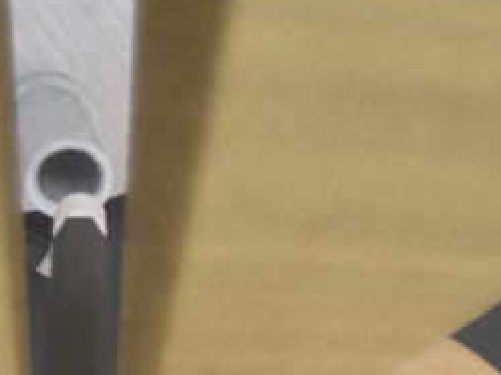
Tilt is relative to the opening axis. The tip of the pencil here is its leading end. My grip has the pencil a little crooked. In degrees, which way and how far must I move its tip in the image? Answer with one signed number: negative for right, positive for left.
5°
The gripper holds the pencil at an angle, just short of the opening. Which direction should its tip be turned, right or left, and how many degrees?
Left, 5 degrees
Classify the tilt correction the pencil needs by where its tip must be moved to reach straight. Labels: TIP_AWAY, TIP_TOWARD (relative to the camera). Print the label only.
TIP_TOWARD
